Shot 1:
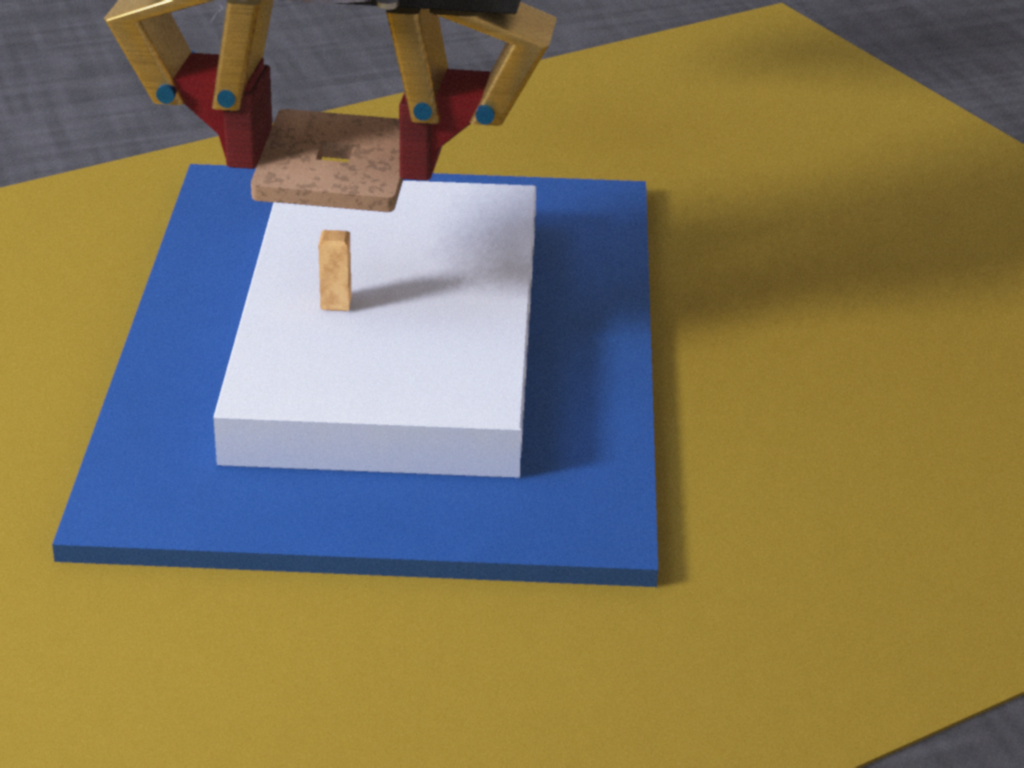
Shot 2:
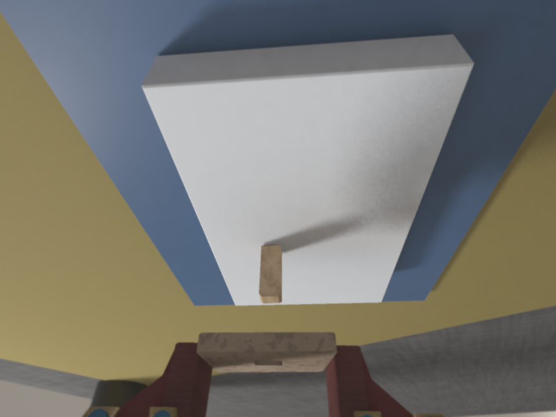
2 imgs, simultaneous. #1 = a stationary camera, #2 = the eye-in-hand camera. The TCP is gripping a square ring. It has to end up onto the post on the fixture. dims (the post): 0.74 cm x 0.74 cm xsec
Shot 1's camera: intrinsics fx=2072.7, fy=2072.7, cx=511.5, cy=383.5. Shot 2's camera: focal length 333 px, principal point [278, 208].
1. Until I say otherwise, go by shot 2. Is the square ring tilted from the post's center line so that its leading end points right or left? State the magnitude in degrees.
left, 1°

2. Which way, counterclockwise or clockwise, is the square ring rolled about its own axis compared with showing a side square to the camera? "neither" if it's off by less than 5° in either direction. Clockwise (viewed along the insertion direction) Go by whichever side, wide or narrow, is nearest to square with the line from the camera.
neither

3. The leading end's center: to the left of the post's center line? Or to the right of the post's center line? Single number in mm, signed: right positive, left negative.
-0.3

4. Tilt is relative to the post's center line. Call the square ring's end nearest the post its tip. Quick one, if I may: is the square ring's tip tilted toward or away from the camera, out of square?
Toward

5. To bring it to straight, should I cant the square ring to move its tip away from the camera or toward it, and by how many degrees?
Tip away from the camera, 6°

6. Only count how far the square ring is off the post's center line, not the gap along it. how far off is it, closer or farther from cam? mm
closer, 4.7 mm

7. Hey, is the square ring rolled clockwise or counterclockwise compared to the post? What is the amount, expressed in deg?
clockwise, 4°

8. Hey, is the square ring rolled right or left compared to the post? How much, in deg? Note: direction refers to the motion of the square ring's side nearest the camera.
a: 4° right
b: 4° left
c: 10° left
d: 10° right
a
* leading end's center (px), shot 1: [335, 167]
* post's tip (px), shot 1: [334, 235]
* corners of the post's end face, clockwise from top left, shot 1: [324, 229], [346, 230], [343, 241], [321, 240]
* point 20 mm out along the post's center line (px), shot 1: [332, 165]
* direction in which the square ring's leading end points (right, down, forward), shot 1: [-0.02, 0.77, 0.64]
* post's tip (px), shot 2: [270, 299]
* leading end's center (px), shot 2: [268, 346]
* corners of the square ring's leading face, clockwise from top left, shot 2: [197, 332], [336, 331], [321, 356], [218, 357]
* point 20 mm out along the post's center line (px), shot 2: [269, 361]
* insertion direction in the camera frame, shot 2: [0.01, -0.77, 0.64]
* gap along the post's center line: 16.9 mm
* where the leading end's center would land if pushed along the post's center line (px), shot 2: [270, 293]
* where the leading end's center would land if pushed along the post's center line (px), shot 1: [337, 226]

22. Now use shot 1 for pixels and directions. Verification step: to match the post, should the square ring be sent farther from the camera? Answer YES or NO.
NO

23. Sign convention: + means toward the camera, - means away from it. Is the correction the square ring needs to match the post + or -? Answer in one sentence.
The correction is +.
